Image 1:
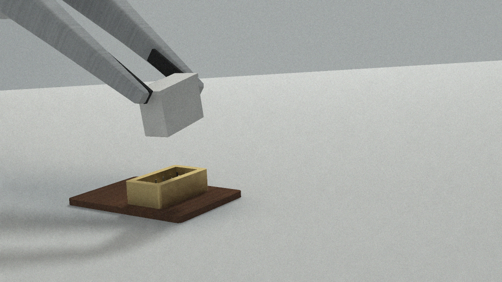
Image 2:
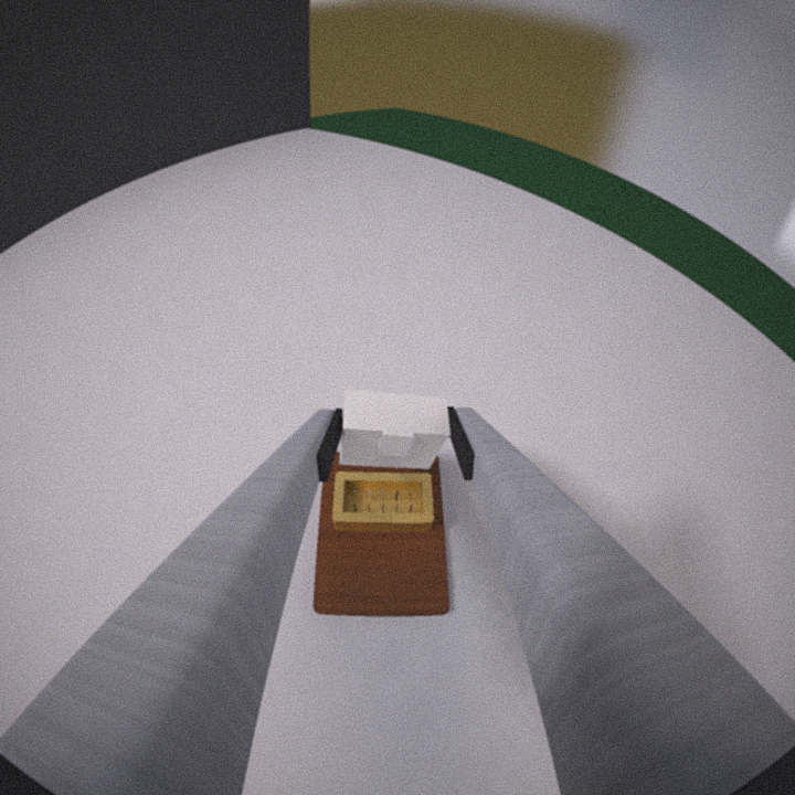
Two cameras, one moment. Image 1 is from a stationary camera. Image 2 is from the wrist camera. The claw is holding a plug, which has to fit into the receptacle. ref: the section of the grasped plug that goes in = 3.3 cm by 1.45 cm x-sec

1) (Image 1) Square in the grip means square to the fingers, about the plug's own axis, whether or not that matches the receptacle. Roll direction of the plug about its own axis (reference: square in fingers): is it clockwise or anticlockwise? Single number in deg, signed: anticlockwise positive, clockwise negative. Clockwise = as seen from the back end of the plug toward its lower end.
2
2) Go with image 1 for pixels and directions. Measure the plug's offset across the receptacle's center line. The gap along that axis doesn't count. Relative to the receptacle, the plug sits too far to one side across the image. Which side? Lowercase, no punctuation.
right
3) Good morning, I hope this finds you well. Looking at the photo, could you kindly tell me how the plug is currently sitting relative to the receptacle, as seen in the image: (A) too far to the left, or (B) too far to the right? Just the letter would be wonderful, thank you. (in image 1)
B
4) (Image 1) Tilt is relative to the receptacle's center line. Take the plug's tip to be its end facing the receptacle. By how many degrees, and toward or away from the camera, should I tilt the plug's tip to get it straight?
6 degrees, toward the camera.
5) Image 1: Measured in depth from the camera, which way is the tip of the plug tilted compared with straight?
Away from the camera
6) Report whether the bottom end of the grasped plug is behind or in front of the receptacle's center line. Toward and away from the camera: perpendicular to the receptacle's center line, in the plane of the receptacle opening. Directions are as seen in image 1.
In front
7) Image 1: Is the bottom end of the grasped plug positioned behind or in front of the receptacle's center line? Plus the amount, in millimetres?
4.3 mm in front
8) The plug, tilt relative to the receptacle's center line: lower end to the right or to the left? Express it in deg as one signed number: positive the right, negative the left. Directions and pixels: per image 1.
6
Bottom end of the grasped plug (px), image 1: [175, 126]
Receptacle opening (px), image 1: [167, 174]
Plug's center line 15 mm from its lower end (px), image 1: [170, 99]
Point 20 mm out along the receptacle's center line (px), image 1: [165, 138]
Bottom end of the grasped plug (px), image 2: [384, 450]
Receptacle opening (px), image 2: [383, 496]
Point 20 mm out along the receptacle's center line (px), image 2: [384, 475]
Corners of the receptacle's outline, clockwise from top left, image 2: [344, 480], [422, 481], [423, 513], [342, 512]
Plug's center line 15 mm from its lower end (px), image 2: [392, 428]
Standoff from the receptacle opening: 26.6 mm
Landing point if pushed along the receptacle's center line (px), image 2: [382, 481]
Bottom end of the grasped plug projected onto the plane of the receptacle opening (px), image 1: [178, 175]
